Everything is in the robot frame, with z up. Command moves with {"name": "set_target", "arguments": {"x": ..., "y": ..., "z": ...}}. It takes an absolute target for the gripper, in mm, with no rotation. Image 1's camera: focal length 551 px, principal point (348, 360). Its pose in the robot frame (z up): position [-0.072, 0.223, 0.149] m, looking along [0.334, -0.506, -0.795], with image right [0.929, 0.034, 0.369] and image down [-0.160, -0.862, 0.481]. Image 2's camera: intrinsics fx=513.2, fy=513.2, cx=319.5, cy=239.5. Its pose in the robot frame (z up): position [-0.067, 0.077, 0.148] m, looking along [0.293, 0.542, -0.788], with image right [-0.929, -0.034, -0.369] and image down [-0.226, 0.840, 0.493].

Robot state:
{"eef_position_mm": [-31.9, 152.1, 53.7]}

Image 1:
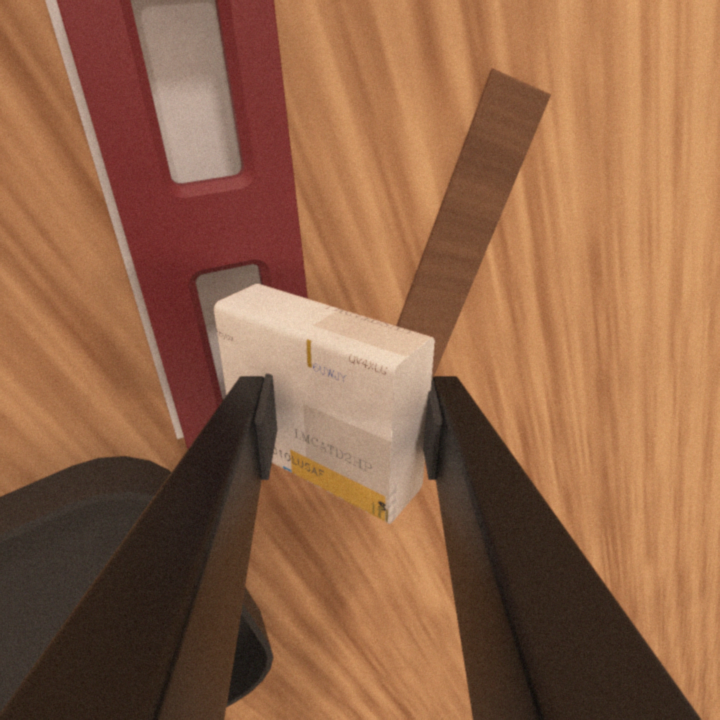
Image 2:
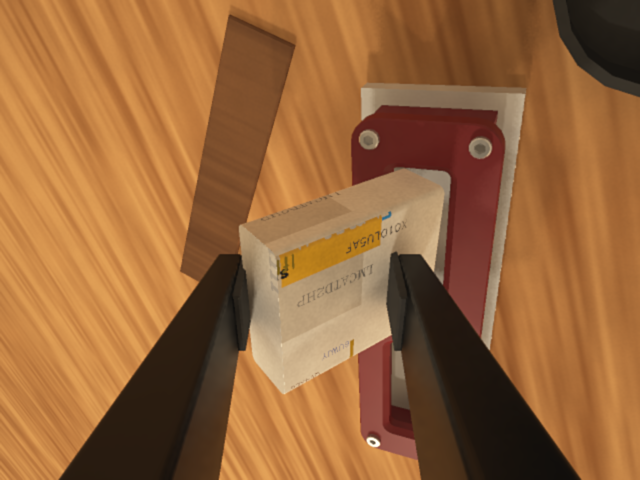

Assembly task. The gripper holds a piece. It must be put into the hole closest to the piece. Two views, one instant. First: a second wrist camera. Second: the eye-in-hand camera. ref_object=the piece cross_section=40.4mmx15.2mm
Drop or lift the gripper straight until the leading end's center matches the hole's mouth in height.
{"name": "set_target", "arguments": {"x": -31.9, "y": 152.1, "z": 47.2}}
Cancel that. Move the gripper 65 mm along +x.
{"name": "set_target", "arguments": {"x": 33.1, "y": 152.1, "z": 53.7}}
